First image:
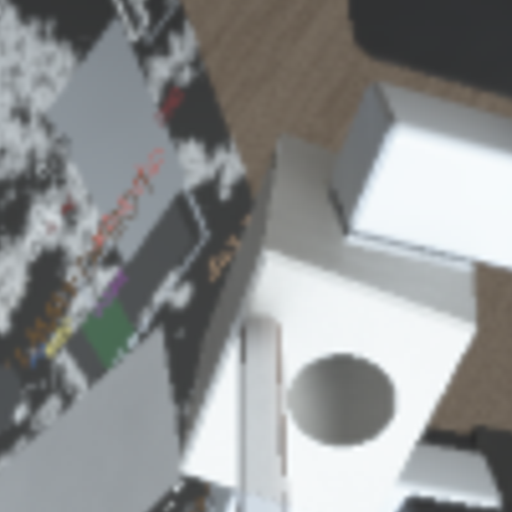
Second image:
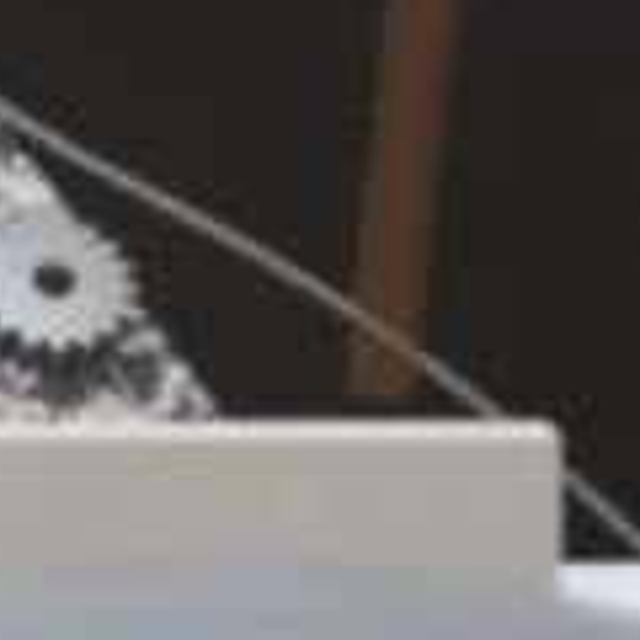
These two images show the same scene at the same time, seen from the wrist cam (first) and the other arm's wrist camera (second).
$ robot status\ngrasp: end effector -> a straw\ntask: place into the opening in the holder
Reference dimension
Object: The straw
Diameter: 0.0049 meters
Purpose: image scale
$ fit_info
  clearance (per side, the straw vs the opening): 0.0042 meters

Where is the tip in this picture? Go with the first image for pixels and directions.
(260, 333)
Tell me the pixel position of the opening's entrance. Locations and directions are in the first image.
(342, 401)
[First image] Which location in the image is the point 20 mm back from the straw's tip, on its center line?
(261, 420)
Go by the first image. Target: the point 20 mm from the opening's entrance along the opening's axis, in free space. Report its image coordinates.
(336, 504)
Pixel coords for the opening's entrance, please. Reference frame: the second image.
(289, 426)
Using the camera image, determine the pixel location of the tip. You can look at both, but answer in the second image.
(378, 397)
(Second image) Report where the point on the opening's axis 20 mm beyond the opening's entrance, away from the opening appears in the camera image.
(289, 107)
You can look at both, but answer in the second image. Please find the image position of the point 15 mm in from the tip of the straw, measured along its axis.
(402, 186)
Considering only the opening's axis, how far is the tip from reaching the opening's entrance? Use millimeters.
2 mm
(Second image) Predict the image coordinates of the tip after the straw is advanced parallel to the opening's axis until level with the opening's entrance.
(378, 430)
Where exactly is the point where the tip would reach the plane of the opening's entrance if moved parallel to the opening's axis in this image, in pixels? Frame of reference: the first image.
(262, 323)
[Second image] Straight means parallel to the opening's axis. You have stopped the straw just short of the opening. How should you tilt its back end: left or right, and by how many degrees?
Left, 6°
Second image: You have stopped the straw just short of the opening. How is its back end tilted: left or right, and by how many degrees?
Right, 6°
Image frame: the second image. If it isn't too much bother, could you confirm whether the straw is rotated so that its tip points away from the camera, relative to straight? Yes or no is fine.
Yes
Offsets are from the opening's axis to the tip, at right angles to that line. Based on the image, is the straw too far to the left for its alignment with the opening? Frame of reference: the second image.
No
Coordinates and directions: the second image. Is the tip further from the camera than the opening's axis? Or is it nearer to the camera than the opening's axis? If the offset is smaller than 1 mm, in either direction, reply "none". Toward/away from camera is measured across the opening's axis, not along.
Further
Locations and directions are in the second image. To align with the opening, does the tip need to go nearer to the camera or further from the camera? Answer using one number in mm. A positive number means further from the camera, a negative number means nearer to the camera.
-13
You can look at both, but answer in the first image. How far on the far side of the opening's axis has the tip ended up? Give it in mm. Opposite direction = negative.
-10
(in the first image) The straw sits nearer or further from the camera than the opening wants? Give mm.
Nearer, 10 mm.
